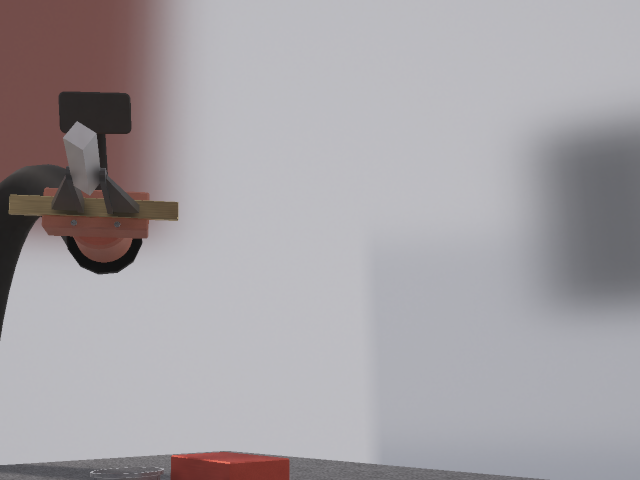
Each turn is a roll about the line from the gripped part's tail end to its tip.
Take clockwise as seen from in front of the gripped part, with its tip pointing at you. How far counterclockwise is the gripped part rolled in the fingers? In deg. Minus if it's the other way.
-32
